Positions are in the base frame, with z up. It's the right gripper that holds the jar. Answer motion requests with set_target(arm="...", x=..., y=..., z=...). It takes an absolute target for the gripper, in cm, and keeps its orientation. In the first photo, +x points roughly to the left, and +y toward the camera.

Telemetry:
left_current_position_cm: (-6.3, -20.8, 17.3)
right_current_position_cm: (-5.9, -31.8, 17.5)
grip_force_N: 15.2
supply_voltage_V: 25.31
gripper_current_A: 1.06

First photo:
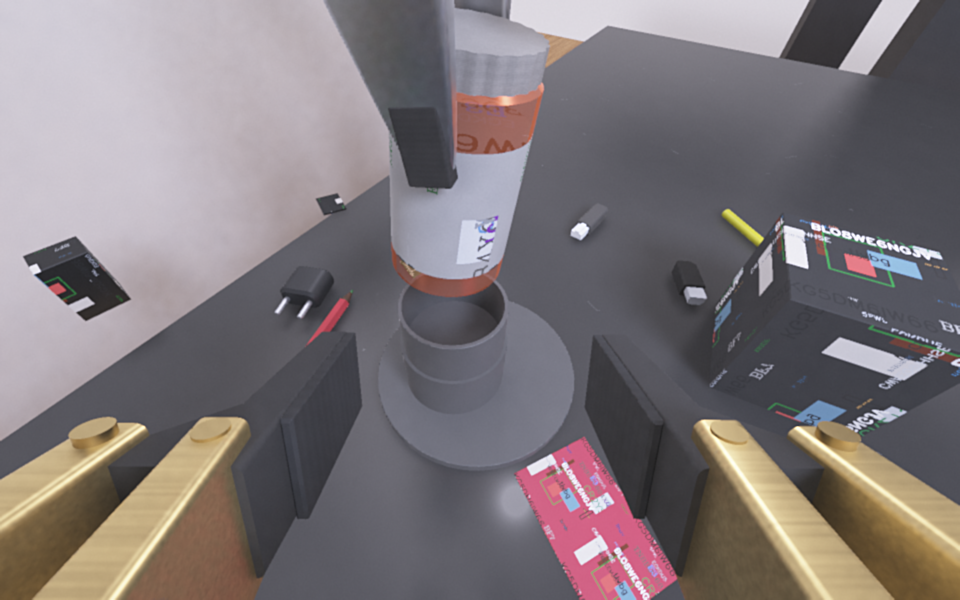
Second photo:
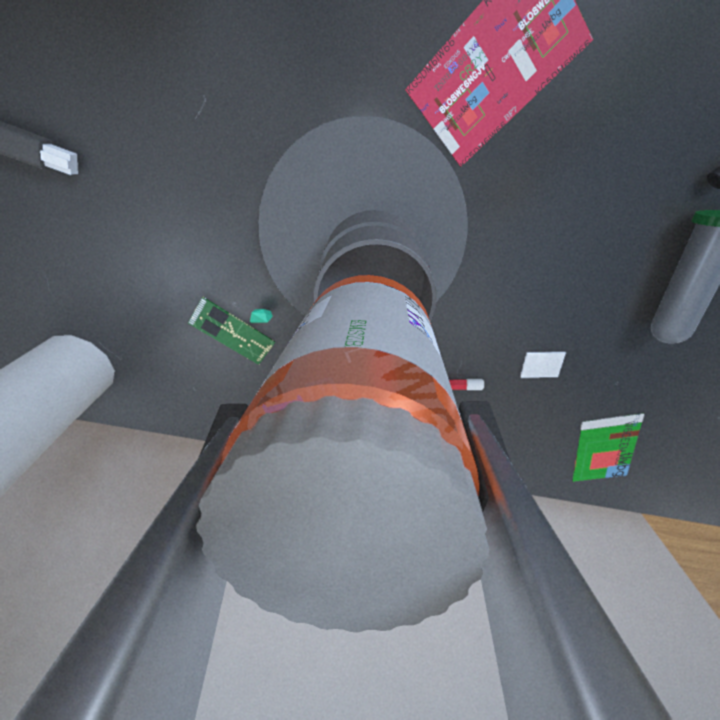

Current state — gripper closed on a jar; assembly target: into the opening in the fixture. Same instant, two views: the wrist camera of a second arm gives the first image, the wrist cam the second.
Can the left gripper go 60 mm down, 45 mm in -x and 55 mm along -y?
set_target(arm="left", x=-10.8, y=-26.3, z=11.3)
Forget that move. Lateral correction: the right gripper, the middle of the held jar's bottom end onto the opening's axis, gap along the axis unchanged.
set_target(arm="right", x=-6.2, y=-31.3, z=17.5)
